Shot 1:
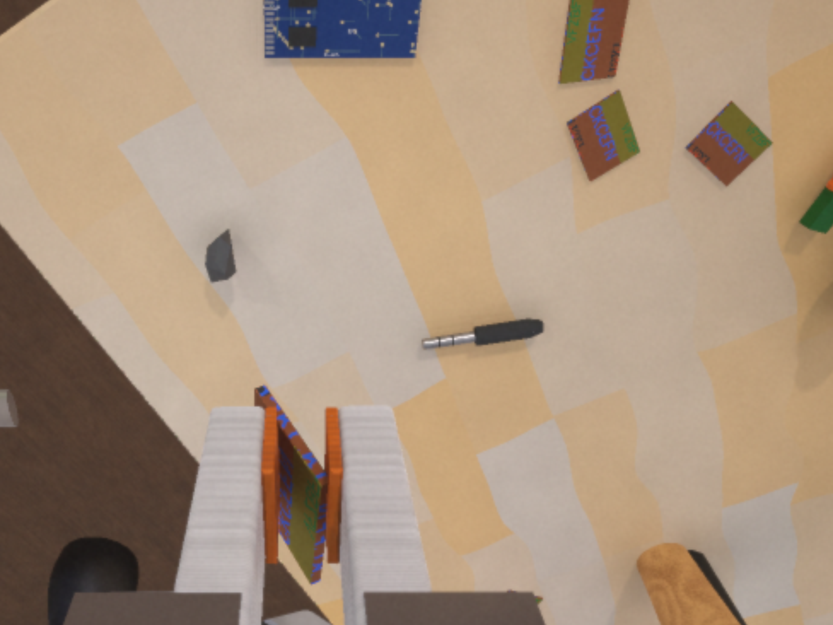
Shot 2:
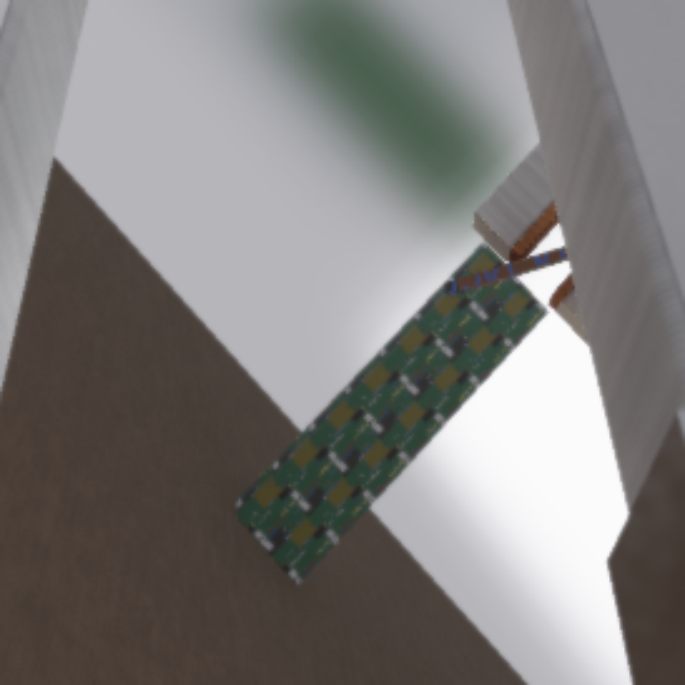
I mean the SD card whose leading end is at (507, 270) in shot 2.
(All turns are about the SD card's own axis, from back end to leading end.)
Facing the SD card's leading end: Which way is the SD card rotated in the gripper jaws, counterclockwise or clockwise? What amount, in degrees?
28.0 degrees clockwise
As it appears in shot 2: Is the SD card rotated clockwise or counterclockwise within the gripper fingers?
Clockwise
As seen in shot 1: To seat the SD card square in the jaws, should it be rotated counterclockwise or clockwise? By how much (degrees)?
28.0 degrees clockwise
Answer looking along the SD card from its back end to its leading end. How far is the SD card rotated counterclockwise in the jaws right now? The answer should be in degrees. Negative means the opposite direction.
28.0
